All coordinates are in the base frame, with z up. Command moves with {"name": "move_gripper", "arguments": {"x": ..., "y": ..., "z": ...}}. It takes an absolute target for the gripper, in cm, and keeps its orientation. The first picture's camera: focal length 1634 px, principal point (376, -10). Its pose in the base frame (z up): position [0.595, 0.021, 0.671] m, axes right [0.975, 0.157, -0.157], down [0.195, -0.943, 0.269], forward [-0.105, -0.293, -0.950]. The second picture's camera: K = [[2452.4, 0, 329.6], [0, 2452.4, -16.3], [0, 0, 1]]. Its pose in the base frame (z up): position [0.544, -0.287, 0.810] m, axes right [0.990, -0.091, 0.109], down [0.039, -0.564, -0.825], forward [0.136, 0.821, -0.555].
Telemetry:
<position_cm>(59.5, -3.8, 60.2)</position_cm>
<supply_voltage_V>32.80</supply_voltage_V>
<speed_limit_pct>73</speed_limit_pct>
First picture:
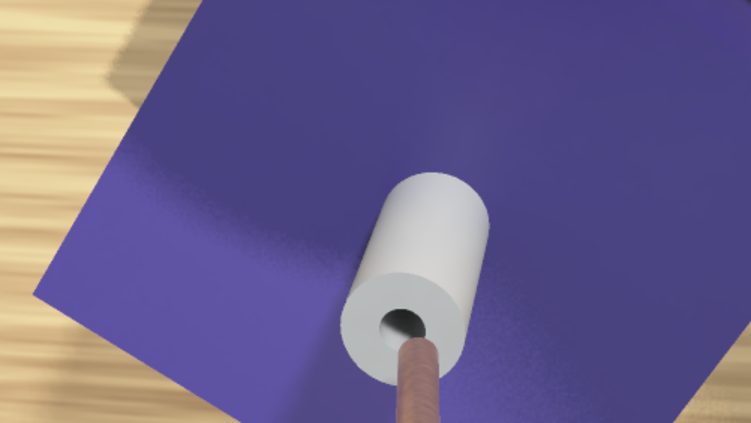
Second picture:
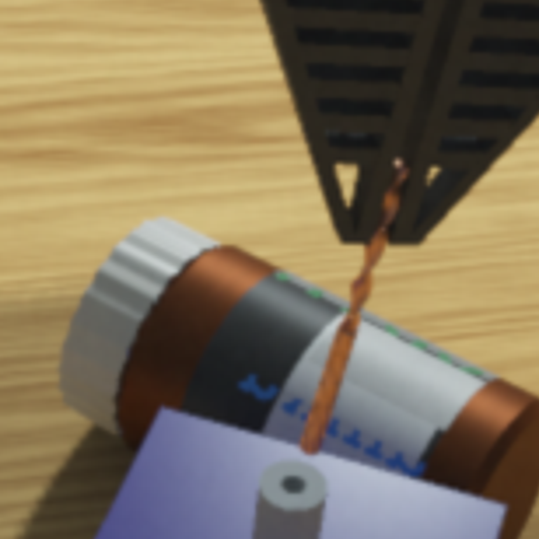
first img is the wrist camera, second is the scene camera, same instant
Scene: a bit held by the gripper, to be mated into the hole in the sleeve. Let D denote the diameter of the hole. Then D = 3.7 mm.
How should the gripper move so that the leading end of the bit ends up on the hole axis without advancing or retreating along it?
{"name": "move_gripper", "arguments": {"x": 59.3, "y": -3.9, "z": 60.2}}
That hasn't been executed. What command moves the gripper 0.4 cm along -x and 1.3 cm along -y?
{"name": "move_gripper", "arguments": {"x": 59.1, "y": -5.1, "z": 60.2}}
